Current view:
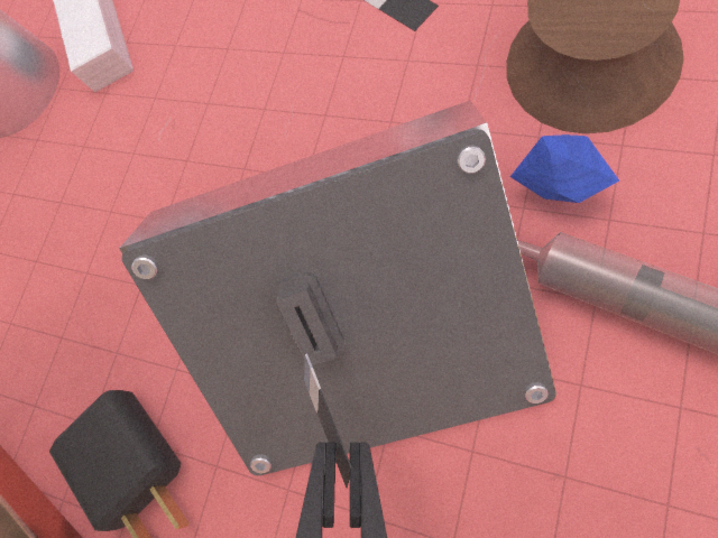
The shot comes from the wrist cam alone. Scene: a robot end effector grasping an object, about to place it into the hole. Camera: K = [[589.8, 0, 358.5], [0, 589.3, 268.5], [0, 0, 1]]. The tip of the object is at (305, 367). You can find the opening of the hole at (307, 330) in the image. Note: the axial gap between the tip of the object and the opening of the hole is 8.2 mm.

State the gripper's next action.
Tilt the object's back end 27.2° left and 22.5° toward the camera, pivoting on its tip. Twist it 19.9° counterclockwise, as seen from its back end. Shift the object 1.2 mm left and 5.8 mm toward the camera. Then push it straight in.

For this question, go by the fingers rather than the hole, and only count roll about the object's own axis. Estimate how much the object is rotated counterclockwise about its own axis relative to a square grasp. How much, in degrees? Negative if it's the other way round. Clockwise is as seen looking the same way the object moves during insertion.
-3.7
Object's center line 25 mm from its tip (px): (341, 458)
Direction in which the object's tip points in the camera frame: [-0.38, -0.75, 0.54]
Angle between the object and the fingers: 34.4°
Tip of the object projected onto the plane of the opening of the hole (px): (308, 348)
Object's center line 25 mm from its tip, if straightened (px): (294, 438)
